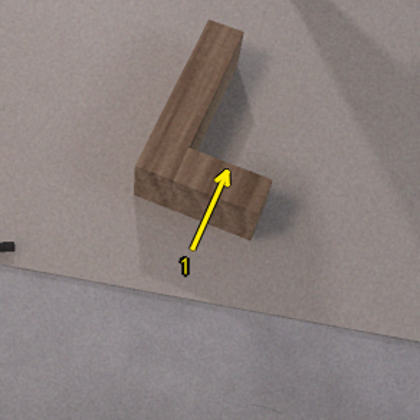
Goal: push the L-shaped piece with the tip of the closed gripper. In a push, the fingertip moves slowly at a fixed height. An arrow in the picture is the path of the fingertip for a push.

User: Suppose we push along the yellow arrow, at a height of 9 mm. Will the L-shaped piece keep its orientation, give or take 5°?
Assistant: No.
